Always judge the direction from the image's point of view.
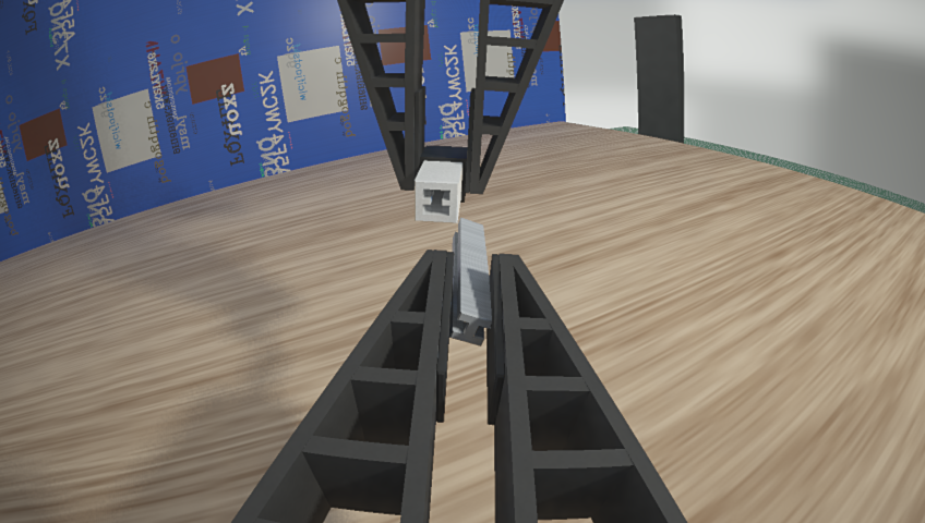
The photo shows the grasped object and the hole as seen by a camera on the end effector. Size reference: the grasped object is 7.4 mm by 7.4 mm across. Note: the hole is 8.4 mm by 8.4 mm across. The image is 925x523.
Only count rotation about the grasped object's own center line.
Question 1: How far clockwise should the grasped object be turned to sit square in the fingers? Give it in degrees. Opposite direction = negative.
-17

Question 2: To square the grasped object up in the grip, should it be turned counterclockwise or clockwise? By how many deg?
counterclockwise, 17°
